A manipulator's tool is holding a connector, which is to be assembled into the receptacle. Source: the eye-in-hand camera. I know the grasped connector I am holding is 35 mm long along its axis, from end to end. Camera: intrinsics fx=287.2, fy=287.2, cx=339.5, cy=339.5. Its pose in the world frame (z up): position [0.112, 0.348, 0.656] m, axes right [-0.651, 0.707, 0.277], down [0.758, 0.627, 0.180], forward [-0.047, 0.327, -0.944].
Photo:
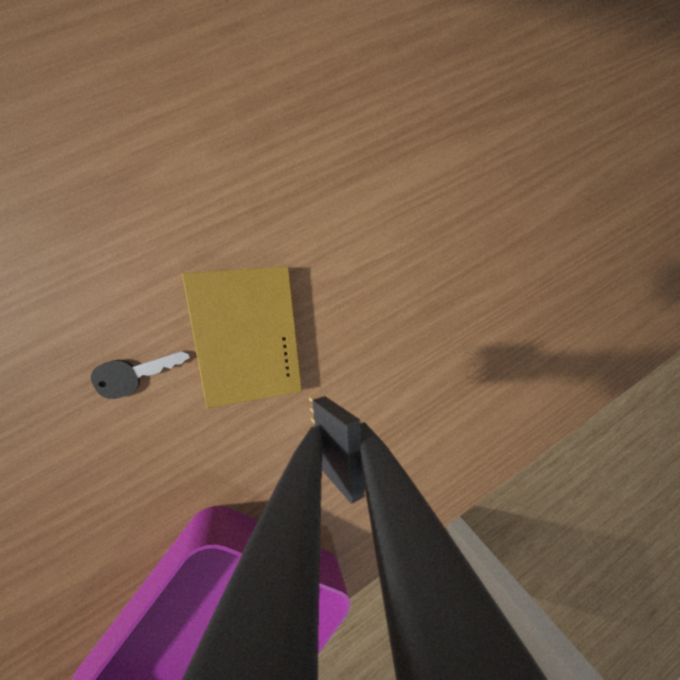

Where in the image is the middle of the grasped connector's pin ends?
(313, 424)

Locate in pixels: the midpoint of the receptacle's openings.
(286, 357)

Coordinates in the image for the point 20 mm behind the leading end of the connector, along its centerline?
(335, 444)

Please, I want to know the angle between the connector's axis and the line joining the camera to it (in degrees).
35.8 degrees

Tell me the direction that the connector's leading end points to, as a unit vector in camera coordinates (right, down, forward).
[-0.51, -0.15, 0.85]

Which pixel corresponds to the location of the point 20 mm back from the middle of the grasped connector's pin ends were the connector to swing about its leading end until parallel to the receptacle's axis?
(323, 447)

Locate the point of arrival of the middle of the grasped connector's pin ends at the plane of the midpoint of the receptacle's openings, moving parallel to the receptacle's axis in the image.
(293, 376)

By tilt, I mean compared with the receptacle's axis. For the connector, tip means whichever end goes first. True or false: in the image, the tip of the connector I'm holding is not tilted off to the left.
False

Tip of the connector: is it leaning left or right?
Left.

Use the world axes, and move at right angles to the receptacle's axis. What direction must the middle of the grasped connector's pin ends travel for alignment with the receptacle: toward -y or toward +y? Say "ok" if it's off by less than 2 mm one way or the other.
-y

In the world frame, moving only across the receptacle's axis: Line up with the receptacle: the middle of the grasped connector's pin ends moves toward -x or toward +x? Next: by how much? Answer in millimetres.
-x, 7 mm

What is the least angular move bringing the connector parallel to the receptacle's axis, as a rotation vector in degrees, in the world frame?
[10, 10, 0]

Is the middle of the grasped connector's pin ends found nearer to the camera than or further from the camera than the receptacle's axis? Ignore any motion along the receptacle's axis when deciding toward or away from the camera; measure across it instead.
Further

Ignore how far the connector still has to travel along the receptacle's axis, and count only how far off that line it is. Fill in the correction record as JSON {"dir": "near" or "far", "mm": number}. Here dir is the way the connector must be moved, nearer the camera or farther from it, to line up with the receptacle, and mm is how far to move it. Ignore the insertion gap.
{"dir": "near", "mm": 15}

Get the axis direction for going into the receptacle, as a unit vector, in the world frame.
[0.00, 0.00, -1.00]

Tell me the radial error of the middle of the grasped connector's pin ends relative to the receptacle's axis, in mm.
15 mm
